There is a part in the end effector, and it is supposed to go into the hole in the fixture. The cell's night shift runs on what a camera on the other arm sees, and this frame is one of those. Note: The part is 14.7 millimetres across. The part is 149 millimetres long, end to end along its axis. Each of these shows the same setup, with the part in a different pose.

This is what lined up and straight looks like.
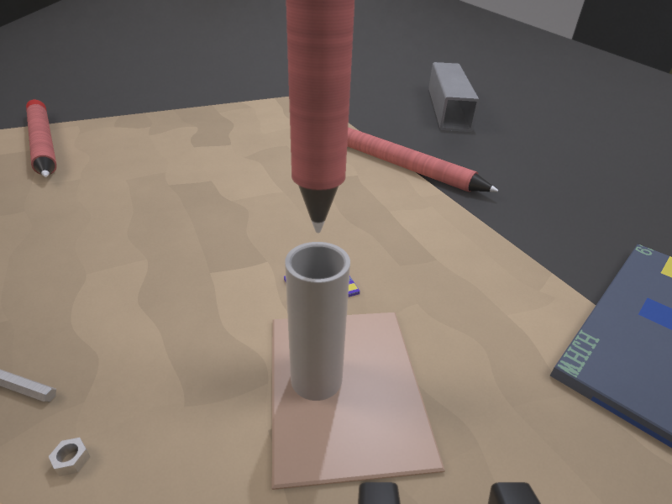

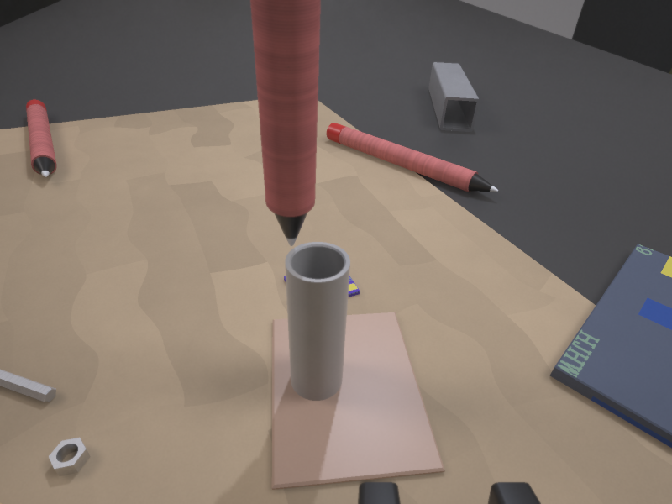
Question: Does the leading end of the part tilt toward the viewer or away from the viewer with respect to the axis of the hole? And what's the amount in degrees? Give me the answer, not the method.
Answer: away, 8°
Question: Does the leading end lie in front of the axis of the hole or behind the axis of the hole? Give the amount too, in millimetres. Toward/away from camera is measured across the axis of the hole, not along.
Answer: behind, 9 mm
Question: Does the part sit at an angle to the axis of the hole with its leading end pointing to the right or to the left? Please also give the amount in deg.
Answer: left, 1°
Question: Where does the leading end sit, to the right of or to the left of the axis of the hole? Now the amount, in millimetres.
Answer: left, 8 mm
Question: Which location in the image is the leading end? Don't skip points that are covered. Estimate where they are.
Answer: [291, 244]
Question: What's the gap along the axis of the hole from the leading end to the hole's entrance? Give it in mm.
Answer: 0 mm

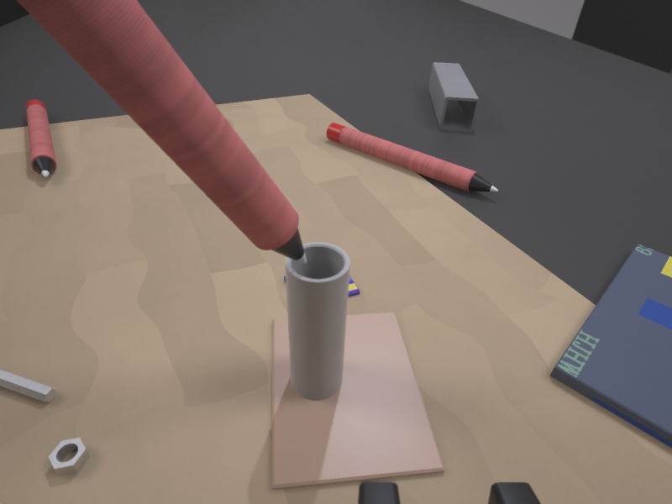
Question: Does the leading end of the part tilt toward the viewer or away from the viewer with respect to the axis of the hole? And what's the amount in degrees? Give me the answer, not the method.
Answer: away, 17°
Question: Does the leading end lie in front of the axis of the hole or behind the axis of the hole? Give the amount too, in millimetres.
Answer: in front, 2 mm
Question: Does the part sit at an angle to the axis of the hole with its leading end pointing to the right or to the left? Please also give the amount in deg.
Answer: right, 25°
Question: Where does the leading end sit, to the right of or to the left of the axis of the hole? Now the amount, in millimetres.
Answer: left, 4 mm
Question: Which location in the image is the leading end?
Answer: [304, 261]
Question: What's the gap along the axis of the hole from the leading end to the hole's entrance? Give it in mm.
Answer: 1 mm

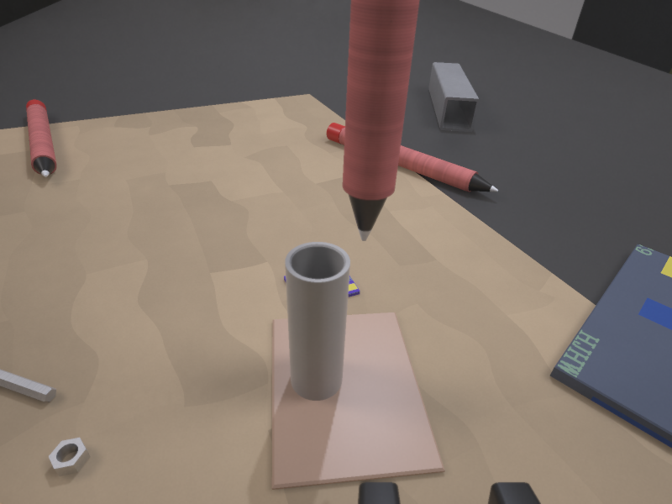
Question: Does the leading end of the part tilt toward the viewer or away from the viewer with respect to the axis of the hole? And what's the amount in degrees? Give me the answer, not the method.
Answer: 0°
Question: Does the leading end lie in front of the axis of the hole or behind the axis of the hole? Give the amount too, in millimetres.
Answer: behind, 1 mm
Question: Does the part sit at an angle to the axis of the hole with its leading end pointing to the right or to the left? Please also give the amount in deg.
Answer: 0°
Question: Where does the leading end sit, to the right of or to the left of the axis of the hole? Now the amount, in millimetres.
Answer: right, 14 mm
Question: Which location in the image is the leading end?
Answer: [363, 239]
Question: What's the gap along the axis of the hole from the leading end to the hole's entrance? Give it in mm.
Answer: 8 mm

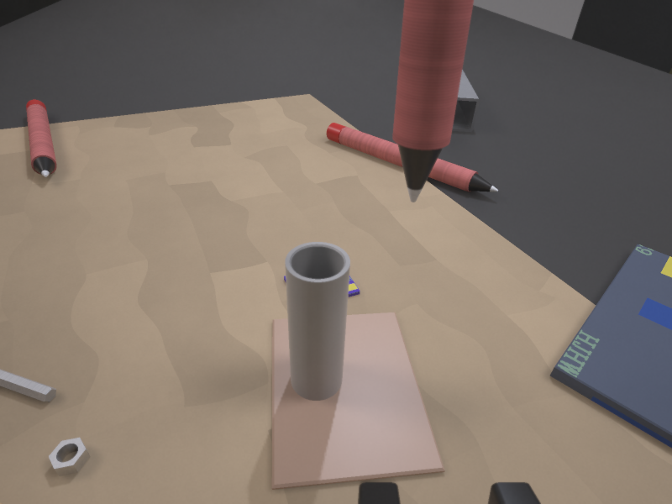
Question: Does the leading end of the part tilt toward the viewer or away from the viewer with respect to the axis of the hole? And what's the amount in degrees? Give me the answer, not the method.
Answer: toward, 1°
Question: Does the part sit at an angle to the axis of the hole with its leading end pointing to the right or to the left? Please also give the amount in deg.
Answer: right, 2°
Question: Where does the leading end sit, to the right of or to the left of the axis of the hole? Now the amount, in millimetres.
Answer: right, 27 mm
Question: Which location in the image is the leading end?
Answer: [413, 201]
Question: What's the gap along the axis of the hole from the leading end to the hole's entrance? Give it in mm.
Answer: 23 mm

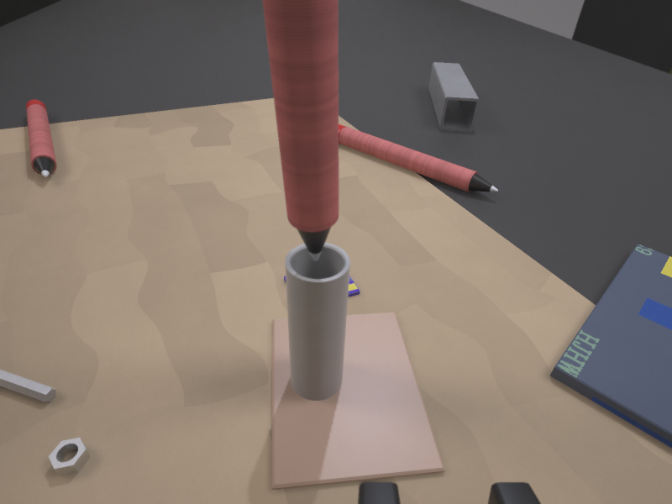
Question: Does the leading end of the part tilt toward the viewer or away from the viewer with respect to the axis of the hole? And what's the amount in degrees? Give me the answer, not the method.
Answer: away, 8°
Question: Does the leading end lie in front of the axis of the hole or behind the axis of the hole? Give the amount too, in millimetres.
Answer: 0 mm
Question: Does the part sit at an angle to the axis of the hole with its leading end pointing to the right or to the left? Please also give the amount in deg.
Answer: right, 3°
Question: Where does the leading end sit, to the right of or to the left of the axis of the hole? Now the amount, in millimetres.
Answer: left, 1 mm
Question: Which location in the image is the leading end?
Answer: [315, 259]
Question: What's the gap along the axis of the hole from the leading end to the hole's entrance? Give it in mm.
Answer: 0 mm

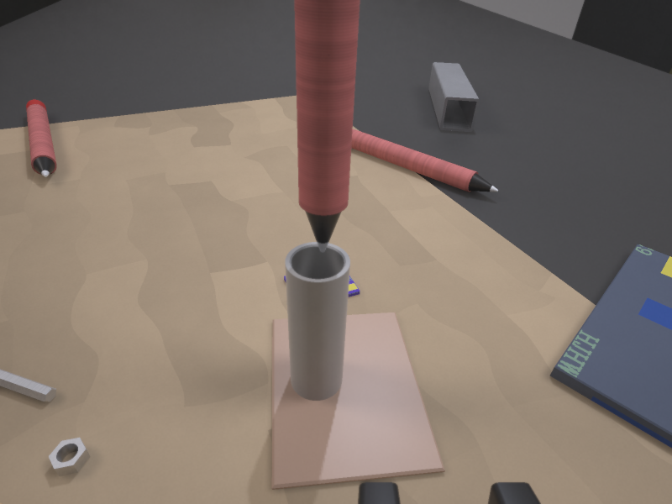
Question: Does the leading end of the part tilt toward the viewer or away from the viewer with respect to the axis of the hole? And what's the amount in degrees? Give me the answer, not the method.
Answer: 0°
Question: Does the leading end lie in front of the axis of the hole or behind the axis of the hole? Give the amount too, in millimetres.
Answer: behind, 5 mm
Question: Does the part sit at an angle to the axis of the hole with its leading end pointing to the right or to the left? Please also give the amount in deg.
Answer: 0°
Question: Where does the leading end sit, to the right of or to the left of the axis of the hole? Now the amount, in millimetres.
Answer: right, 1 mm
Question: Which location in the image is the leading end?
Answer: [322, 250]
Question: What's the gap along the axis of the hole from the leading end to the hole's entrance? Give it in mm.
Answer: 0 mm

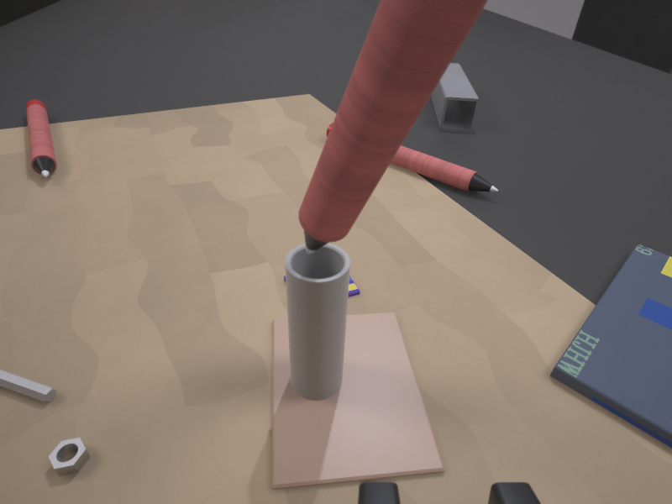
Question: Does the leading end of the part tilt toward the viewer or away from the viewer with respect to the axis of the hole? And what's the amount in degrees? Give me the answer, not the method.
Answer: away, 23°
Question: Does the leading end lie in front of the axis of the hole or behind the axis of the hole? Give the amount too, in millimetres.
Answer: in front, 2 mm
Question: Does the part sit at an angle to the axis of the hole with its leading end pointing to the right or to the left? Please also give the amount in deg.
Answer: left, 14°
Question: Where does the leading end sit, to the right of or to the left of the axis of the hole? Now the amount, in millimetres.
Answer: left, 3 mm
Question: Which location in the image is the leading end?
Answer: [308, 251]
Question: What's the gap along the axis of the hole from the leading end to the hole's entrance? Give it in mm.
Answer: 5 mm
